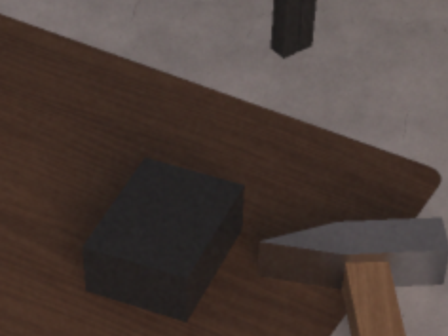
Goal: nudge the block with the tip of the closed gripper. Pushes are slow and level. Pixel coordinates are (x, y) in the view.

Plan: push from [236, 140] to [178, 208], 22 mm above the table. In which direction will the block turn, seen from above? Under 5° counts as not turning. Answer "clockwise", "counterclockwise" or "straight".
straight
